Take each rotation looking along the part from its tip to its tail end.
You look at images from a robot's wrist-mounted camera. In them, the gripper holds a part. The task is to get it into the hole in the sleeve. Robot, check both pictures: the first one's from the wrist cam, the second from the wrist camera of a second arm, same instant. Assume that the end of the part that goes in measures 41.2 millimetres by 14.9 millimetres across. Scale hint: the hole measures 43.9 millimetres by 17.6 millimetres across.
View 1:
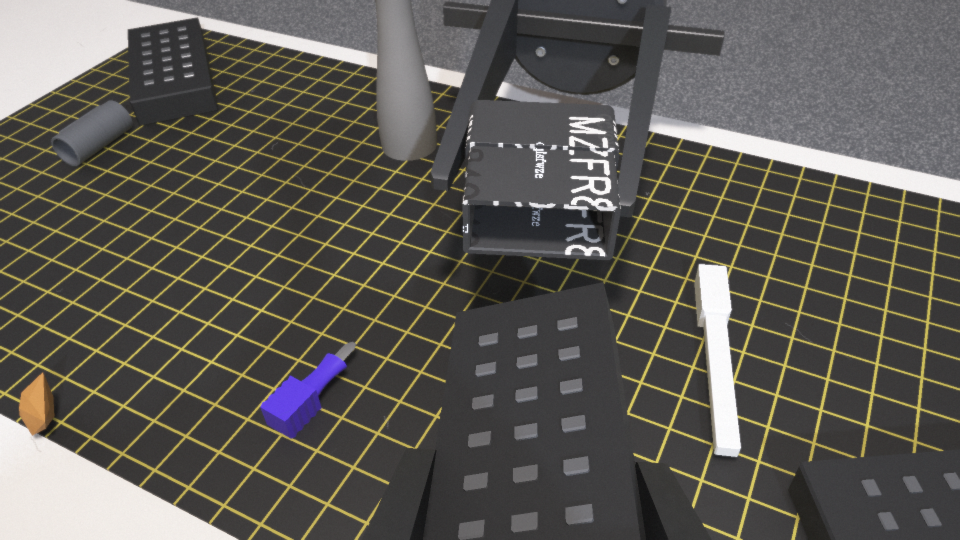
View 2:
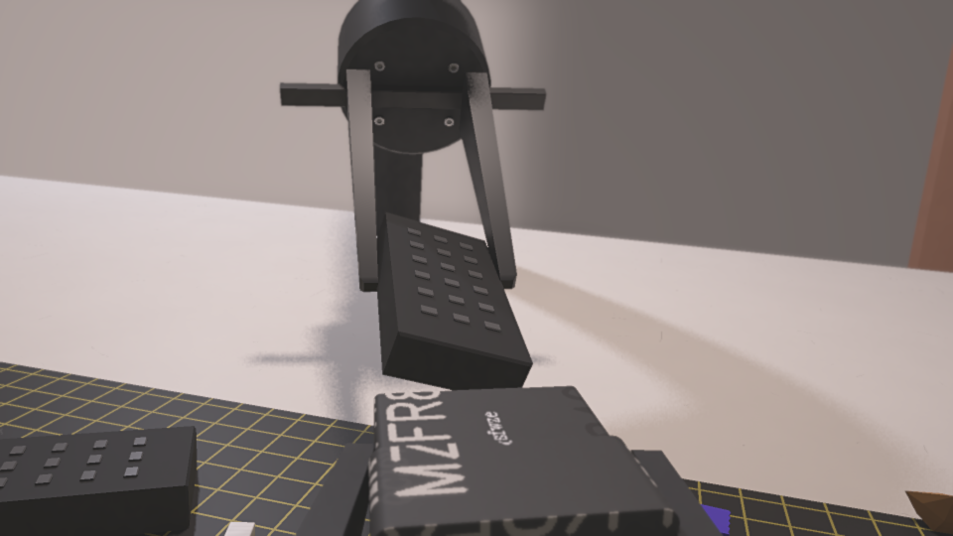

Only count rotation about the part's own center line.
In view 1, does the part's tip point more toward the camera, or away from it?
away
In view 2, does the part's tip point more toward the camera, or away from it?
toward
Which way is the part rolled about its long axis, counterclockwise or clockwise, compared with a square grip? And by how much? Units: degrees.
clockwise, 17°
